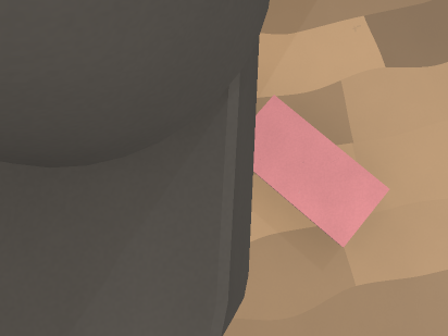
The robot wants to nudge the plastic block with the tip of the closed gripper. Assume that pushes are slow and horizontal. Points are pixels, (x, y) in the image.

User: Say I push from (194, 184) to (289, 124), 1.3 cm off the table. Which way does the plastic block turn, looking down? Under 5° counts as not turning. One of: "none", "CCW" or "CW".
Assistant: CW
